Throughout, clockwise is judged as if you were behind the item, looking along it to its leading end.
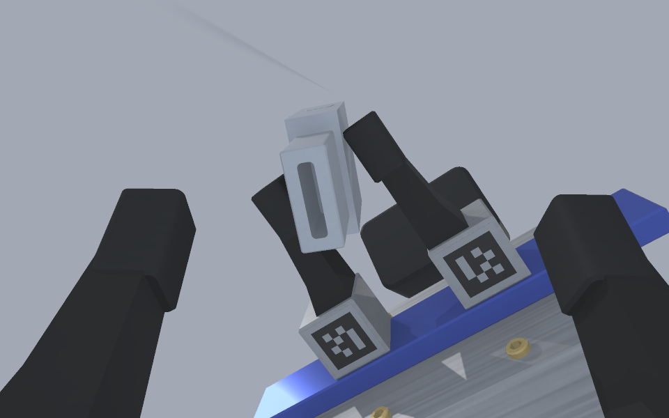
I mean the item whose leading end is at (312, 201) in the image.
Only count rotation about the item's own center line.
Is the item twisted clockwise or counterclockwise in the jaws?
Counterclockwise
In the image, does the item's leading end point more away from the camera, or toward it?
Toward
